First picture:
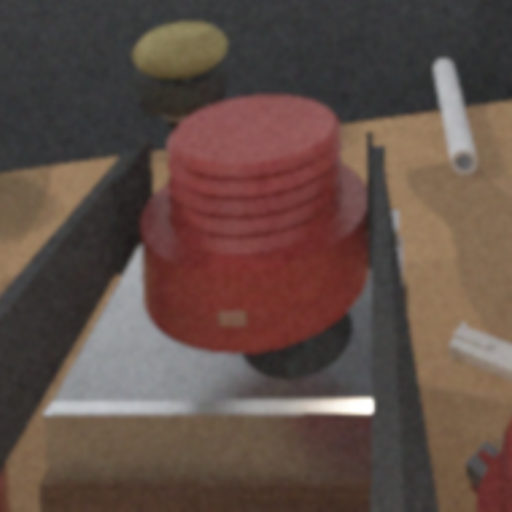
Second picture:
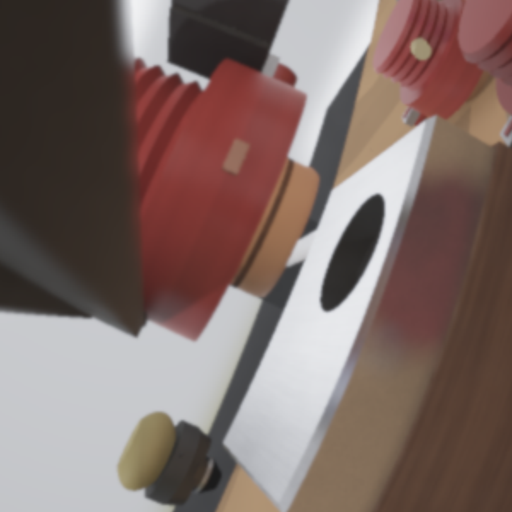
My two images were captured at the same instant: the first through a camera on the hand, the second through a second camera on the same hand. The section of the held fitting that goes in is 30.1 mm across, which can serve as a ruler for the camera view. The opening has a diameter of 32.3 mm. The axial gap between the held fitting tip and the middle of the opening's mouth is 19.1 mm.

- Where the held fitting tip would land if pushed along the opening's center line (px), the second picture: (364, 271)
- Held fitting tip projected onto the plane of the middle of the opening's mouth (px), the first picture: (263, 371)
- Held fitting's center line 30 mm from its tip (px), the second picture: (163, 178)
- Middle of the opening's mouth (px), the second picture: (351, 252)
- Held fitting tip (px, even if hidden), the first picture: (260, 303)
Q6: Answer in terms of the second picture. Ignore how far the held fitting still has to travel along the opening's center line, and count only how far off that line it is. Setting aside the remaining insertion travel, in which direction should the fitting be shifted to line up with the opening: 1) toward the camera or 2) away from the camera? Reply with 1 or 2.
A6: 2
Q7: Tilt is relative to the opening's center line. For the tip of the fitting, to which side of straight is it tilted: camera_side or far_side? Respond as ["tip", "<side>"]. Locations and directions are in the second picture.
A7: ["tip", "camera_side"]
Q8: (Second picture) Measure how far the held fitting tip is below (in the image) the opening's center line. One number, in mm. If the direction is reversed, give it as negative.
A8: 2.6
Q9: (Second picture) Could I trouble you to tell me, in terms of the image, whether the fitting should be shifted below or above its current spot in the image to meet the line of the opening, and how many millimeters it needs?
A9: Above, 2.6 mm
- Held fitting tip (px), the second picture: (289, 235)
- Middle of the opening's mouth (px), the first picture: (296, 330)
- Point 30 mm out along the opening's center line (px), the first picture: (292, 229)
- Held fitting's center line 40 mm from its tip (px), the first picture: (256, 152)
